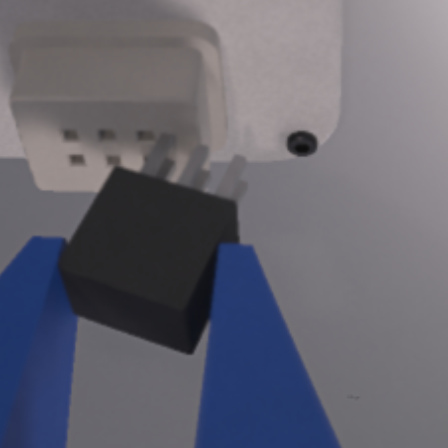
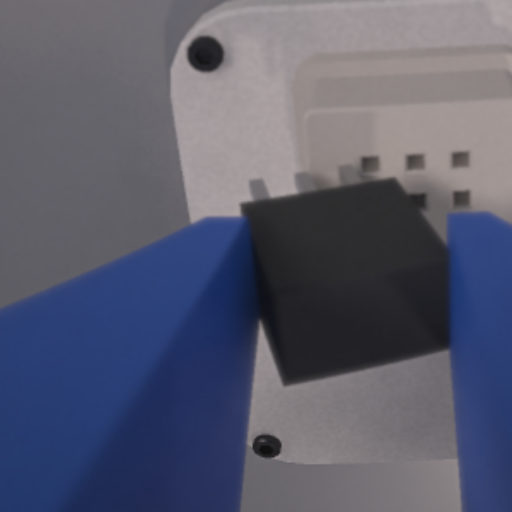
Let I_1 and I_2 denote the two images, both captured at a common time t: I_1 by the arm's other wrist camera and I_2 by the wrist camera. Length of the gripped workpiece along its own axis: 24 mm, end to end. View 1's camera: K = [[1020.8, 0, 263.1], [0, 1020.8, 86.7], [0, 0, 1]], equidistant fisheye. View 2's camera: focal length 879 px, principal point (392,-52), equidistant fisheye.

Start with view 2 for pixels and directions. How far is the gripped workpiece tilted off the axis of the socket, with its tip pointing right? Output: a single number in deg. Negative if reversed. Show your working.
Tip at (302,197)
20 mm back along its center line: (353,297)
If it were straight, that would be at (286,304)
The difference has a component of 67.2 px right
At about 10.83 px/mm, that's 67.2 / 10.83 = 6.2 mm
Its rear end leans asin(6.2 / 20) = 18° that way, so its tip points left
Final answer: -18
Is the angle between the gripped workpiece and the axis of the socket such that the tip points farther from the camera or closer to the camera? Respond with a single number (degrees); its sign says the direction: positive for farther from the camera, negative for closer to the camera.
+2
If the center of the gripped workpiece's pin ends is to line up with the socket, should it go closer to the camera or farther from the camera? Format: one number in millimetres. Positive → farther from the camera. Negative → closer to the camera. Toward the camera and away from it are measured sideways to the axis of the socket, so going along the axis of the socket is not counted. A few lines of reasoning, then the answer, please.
View 2: tip at (302,197), socket at (416,183)
View 1: tip at (204,161), socket at (110,149)
Let g be the gap along the axis, d the offset away from view 2's camera, and s the offset to the right in view 2
s ≈ -12.8 mm
In view 2 it looks 0.8 mm out along the axis: 0.49 g + 0.86 d + 0.11 s = 0.8
In view 1 it looks -0.7 mm out along the axis: 0.78 g - 0.62 d + 0.11 s = -0.7
Solving: g = 2.0 mm, d = 1.4 mm
Final answer: -1.4
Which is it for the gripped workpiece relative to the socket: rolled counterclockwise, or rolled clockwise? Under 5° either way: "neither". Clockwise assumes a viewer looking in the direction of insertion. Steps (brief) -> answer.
Across its tip, its midline runs from (251,206) to (352,189)
Matched to the socket, that would run from (251,207) to (352,188)
So it's rolled about 1° clockwise
Final answer: neither
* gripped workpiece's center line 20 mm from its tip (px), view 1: (139,283)
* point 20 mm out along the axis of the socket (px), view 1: (87,275)
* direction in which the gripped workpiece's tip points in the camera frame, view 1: [0.35, -0.68, 0.64]
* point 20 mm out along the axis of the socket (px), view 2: (424,285)
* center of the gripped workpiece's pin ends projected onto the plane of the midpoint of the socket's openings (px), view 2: (304,189)
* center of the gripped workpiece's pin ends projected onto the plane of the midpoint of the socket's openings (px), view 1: (206,149)
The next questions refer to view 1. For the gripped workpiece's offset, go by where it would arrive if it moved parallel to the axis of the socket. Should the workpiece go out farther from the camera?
Yes
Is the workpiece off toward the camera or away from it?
toward
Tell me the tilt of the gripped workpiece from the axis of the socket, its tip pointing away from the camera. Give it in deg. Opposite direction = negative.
-4
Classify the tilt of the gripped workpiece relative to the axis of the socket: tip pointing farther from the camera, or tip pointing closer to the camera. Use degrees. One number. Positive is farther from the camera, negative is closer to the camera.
-4
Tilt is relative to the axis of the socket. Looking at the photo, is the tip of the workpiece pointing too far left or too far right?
It's pointing too far right.
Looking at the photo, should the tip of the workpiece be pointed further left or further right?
It should be pointed further left.
